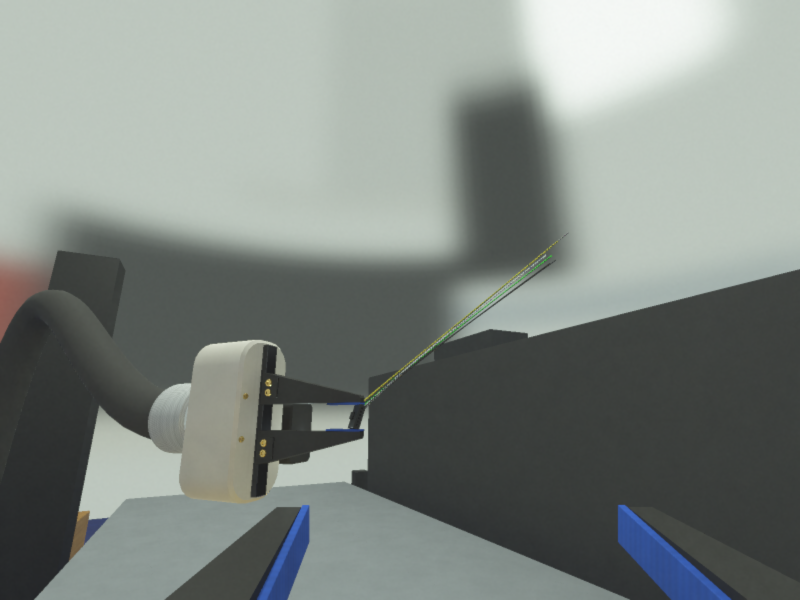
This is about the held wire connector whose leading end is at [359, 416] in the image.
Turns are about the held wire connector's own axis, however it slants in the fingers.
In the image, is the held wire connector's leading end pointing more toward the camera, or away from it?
toward

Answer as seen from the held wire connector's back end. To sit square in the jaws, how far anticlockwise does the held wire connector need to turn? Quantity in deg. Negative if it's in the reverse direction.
-17
